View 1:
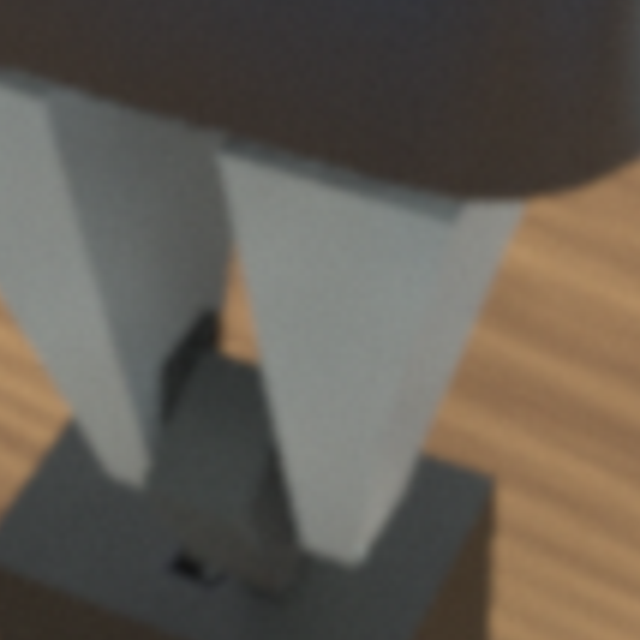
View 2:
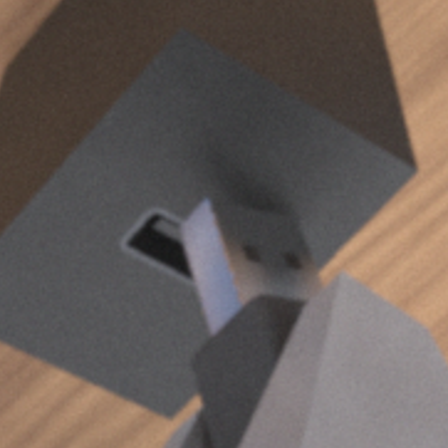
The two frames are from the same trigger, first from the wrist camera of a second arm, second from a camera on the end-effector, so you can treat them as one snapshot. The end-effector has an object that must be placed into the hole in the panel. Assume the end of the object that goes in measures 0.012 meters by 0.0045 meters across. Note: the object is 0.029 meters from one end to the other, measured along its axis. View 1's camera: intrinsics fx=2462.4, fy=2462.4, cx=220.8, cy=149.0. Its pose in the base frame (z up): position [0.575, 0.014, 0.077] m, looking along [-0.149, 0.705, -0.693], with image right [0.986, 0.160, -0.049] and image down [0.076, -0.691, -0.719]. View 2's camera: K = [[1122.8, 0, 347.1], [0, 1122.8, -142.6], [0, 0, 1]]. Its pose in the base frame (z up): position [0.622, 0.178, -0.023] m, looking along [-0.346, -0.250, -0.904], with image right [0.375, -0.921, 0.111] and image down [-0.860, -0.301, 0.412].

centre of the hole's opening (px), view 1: [221, 531]
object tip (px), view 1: [294, 544]
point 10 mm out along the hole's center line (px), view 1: [216, 464]
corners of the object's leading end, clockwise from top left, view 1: [297, 478], [341, 494], [290, 612], [246, 595]
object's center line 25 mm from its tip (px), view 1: [234, 450]
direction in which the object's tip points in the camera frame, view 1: [0.23, 0.45, 0.86]
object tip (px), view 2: [239, 221]
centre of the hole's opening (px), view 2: [191, 255]
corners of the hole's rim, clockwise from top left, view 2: [154, 210], [257, 265], [226, 297], [123, 244]
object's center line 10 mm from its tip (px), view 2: [271, 313]
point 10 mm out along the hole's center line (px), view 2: [189, 334]
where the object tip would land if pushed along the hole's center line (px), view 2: [238, 205]
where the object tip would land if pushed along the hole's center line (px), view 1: [294, 559]
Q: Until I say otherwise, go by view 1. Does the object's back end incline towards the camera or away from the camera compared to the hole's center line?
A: towards
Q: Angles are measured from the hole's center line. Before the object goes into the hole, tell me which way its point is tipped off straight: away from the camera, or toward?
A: Away
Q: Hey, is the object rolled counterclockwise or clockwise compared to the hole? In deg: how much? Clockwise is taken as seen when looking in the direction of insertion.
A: 0°
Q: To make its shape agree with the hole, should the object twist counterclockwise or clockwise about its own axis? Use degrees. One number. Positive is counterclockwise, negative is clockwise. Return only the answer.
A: 0
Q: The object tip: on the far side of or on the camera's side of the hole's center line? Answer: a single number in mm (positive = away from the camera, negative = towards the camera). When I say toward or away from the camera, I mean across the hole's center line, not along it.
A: -3.8
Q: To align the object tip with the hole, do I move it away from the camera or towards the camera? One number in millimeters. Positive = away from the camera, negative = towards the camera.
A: +3.8
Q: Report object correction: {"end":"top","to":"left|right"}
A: {"end":"top","to":"right"}
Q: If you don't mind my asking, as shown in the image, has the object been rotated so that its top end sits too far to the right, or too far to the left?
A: Its top end sits 11° too far to the left.
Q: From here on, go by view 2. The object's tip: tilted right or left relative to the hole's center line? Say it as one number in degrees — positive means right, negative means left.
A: -16
